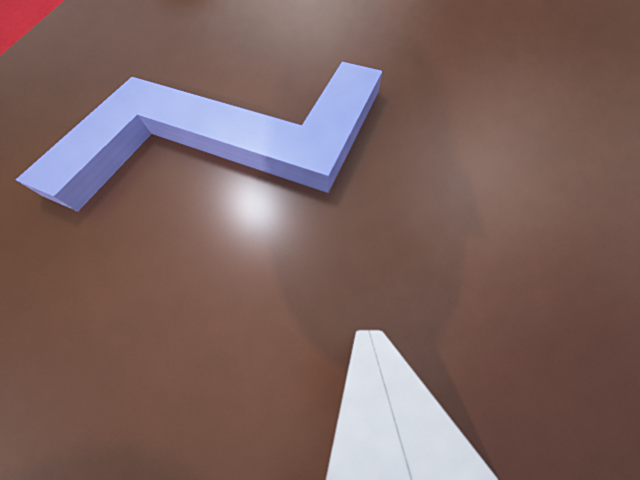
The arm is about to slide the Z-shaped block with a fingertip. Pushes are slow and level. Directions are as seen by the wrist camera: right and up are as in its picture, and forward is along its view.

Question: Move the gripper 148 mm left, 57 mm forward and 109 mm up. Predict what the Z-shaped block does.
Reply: It slides, and turns clockwise by about 15° (seen from above).

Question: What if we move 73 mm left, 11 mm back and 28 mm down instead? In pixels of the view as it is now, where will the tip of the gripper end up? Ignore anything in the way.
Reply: (151, 435)
